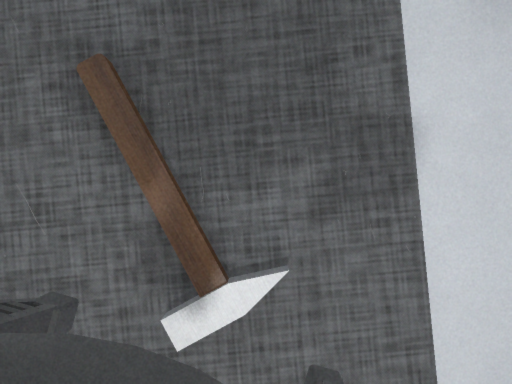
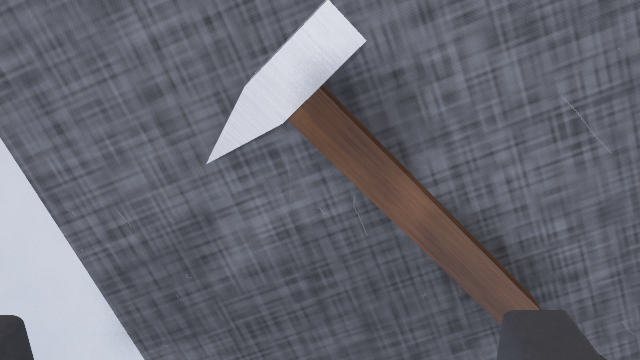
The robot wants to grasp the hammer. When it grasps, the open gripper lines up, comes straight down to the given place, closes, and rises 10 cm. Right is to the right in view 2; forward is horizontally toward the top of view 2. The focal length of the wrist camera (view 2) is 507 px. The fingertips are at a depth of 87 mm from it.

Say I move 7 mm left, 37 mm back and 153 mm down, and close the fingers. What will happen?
A finger hits the hammer on the way in.

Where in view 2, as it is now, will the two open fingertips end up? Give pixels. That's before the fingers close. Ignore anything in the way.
(201, 194) and (367, 192)

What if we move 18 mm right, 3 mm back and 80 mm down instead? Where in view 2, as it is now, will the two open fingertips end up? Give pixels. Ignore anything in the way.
(222, 185) and (472, 183)

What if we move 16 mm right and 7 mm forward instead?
(117, 308) and (598, 304)
